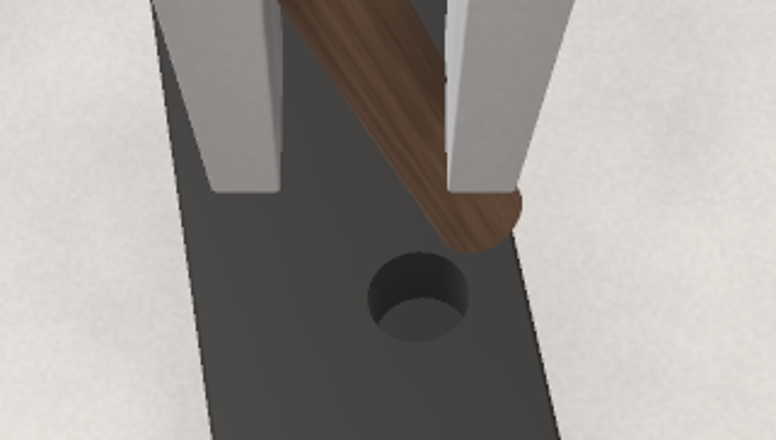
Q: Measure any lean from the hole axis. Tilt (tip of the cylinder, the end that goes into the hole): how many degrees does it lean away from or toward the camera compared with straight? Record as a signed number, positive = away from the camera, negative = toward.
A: -3°
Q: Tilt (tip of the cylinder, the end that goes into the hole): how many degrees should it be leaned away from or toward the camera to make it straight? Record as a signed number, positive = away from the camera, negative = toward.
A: 3°
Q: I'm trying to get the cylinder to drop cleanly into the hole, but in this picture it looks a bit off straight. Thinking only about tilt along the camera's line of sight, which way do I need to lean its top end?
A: Toward the camera
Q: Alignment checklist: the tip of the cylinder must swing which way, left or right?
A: left
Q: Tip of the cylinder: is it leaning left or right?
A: Right.
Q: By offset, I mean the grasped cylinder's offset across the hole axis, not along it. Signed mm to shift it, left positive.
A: 6.0 mm
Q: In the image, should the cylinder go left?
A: Yes
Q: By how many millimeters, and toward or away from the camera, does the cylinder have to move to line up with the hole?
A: 3.1 mm toward the camera.
